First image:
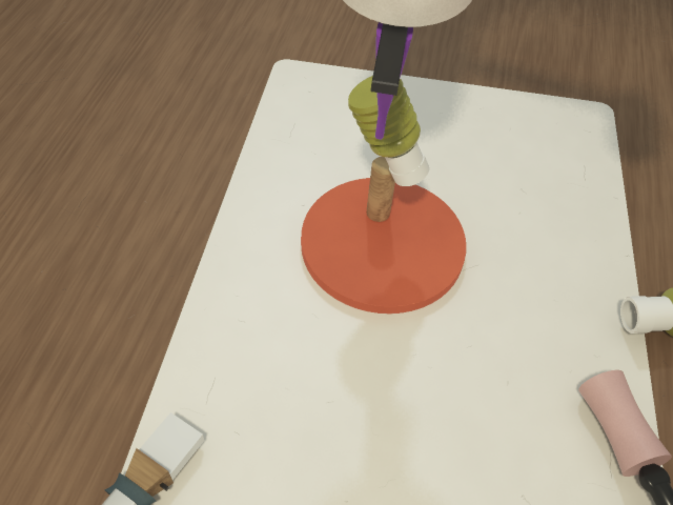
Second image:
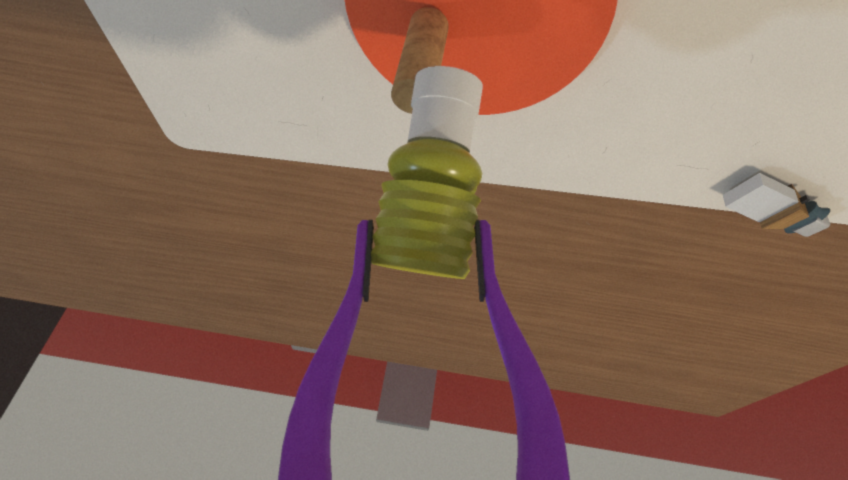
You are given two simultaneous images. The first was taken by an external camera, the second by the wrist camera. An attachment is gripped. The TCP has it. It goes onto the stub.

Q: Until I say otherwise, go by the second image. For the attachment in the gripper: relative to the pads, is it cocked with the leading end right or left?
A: Right

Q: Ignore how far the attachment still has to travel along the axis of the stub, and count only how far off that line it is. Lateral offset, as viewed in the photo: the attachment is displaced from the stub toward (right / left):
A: Right

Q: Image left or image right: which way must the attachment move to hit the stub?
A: Image left

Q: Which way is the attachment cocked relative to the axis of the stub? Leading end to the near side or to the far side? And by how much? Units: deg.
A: Near side, 26.8°

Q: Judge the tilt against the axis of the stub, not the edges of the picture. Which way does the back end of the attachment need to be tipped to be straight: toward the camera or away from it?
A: The back end needs to be tipped toward the camera.

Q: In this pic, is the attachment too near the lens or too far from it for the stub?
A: Too near

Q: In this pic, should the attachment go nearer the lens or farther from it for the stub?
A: Farther
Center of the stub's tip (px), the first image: (385, 163)
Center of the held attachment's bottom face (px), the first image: (411, 173)
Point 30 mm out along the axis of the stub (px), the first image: (390, 123)
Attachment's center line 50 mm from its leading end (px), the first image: (379, 103)
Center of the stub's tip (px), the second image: (411, 101)
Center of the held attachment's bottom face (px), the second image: (449, 81)
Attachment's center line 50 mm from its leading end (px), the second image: (422, 243)
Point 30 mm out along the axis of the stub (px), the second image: (396, 166)
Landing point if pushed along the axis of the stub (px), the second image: (452, 65)
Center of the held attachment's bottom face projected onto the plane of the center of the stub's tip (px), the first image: (410, 183)
